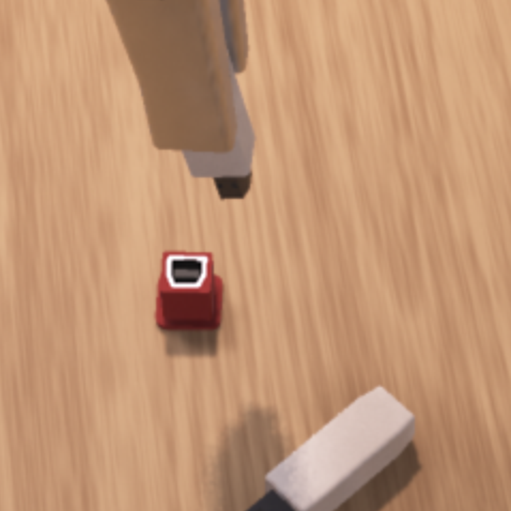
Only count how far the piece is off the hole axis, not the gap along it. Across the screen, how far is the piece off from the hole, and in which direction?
13.1 mm to the right
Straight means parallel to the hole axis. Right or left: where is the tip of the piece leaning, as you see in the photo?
right
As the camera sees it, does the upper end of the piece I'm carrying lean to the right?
No
